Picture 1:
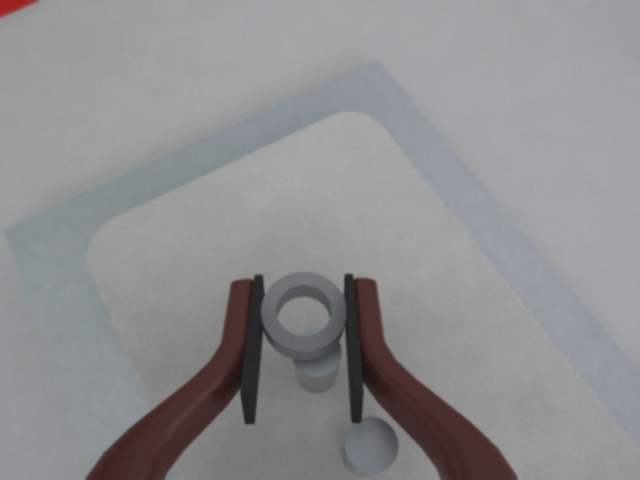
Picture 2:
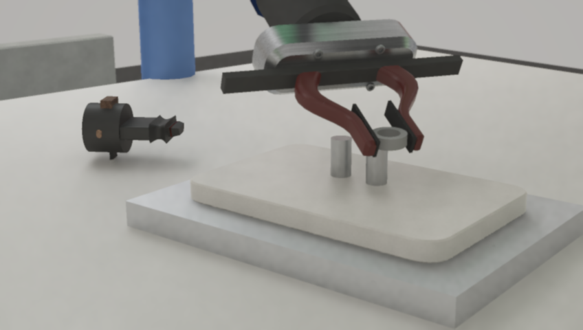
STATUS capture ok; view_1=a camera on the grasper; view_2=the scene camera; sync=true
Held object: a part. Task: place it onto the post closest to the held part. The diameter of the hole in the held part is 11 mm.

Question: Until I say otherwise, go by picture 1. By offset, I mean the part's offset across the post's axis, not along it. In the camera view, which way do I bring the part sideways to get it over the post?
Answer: To the right
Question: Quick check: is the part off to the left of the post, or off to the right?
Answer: It's off to the left.
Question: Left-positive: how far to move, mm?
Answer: -2 mm
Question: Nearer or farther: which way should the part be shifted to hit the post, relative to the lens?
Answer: Nearer
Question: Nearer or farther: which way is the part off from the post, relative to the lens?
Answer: Farther
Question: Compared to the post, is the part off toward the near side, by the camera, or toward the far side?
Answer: Toward the far side, 6 mm.
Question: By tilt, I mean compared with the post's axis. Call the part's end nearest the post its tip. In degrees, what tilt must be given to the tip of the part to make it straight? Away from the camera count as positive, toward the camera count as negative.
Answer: +6°
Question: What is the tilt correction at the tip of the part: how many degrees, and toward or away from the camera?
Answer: 6° away from the camera
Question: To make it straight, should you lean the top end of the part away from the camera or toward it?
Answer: toward
